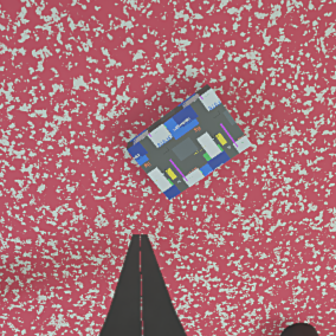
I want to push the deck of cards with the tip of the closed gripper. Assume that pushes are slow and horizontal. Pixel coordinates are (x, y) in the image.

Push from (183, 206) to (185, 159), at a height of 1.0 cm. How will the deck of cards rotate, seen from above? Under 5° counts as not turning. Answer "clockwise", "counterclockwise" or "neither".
clockwise
